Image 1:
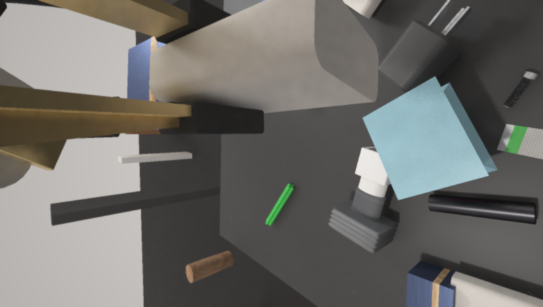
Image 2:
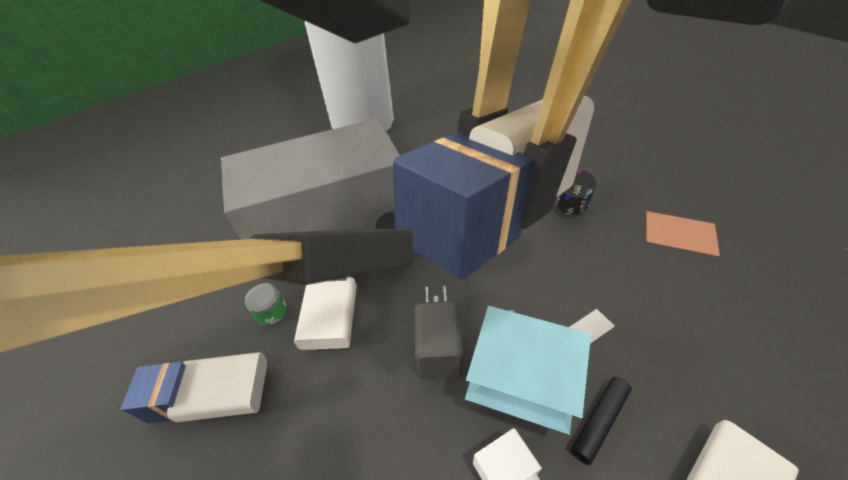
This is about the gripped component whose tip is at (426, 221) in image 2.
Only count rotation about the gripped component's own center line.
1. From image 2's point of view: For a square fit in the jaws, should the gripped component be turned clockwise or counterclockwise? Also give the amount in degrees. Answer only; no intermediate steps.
clockwise, 5 deg
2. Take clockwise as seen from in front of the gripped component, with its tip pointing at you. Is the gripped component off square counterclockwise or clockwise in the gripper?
counterclockwise
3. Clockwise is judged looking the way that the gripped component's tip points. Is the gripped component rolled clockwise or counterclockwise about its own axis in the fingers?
clockwise
